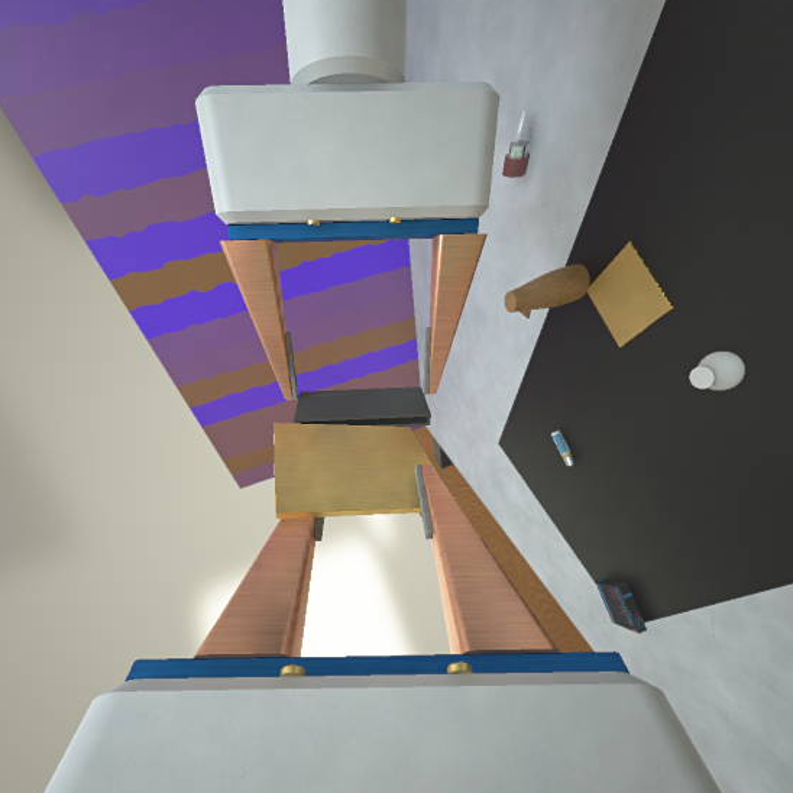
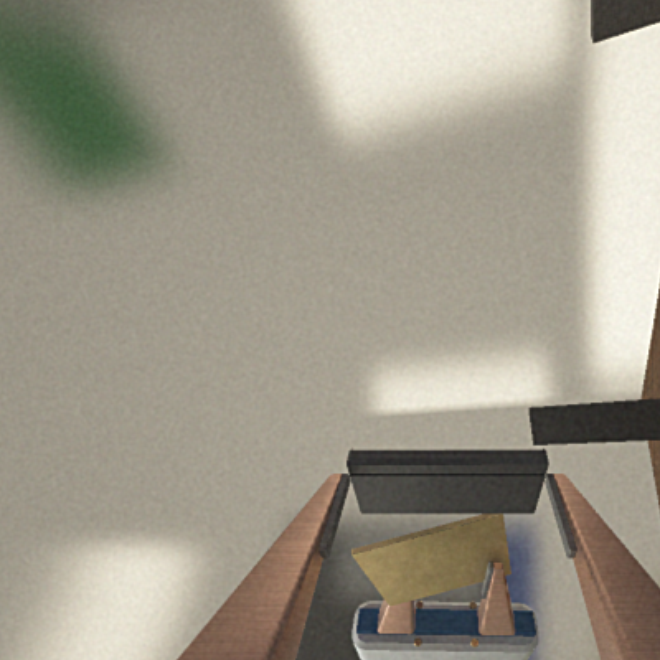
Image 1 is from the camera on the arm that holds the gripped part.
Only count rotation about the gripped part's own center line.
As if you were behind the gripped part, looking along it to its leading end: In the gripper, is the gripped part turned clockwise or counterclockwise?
Clockwise

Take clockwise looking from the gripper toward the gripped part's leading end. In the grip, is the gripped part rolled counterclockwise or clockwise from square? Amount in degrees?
Clockwise, 11.2 degrees

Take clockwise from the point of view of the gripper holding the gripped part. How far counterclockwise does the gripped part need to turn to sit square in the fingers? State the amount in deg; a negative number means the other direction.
11.2

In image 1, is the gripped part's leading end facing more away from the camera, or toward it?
Away
